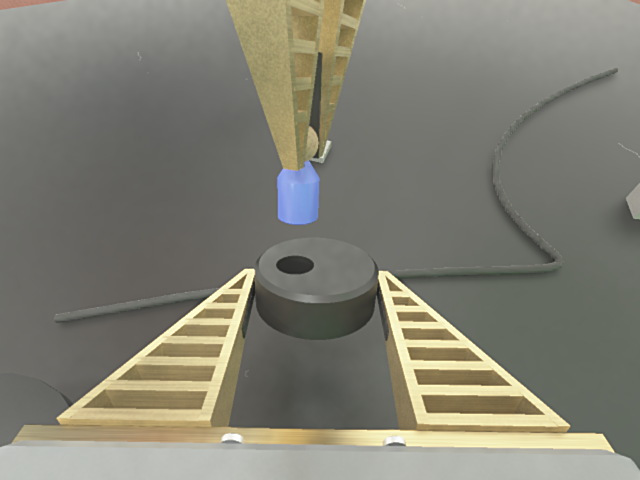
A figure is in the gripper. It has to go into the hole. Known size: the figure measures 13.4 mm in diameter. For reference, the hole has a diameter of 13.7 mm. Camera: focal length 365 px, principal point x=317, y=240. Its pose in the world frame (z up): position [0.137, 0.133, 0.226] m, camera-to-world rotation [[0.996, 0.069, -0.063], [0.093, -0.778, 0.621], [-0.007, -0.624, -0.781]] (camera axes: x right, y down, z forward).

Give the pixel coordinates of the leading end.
x=298, y=217
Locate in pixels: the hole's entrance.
x=295, y=264
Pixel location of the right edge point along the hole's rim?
x=314, y=264
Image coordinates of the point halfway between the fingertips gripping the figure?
x=304, y=161
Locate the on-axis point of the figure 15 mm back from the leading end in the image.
x=298, y=174
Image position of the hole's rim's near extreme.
x=295, y=274
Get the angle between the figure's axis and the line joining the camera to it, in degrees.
67°
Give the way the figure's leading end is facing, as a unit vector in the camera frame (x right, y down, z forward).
[-0.03, 0.90, 0.44]
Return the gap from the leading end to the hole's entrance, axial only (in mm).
18 mm
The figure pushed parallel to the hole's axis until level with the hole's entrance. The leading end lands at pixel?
x=297, y=264
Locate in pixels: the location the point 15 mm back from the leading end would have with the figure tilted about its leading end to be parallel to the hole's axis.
x=298, y=174
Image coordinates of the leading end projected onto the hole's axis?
x=295, y=217
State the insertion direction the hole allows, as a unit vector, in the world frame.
[0.00, -0.43, -0.90]
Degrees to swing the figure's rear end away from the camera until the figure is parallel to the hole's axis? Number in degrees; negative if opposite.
0
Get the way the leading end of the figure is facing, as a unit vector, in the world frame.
[0.00, -0.43, -0.90]
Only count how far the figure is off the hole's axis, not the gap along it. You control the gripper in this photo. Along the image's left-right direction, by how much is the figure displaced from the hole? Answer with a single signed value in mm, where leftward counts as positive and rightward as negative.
-1 mm
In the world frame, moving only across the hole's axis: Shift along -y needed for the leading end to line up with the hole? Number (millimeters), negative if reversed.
0
